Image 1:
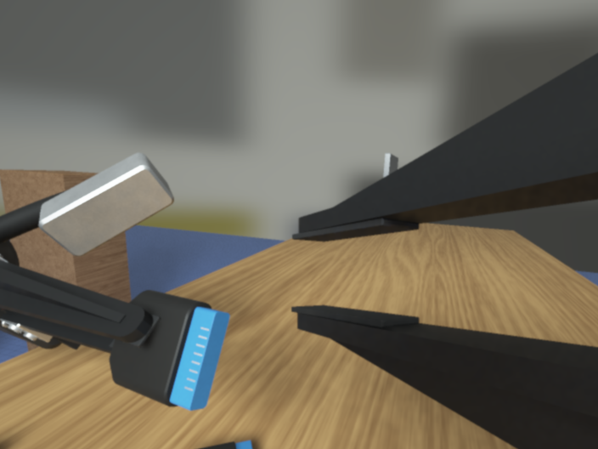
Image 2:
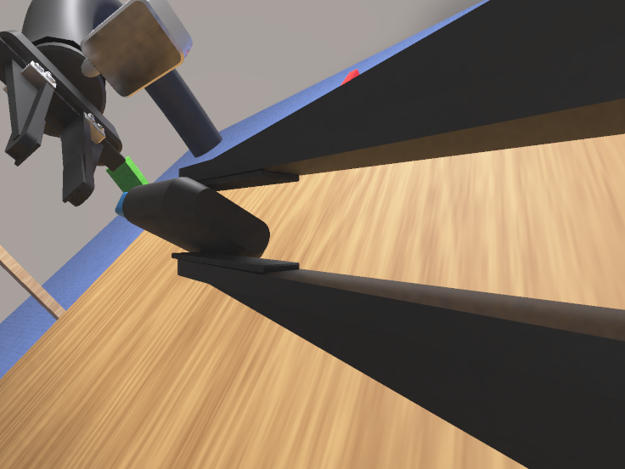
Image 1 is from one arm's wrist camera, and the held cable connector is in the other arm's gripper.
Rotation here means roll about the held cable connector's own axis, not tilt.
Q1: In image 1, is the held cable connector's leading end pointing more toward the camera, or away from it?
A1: Toward

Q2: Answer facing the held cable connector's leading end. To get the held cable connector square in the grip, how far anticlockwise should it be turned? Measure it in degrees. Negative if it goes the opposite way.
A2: -25

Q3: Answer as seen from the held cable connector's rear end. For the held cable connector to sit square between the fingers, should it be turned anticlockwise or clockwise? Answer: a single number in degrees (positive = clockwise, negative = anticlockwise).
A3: -25

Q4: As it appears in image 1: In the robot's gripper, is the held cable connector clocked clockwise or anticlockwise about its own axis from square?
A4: Anticlockwise

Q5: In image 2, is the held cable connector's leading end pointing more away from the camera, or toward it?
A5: Away

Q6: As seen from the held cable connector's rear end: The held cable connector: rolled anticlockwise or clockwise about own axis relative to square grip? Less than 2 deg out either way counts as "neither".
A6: Clockwise
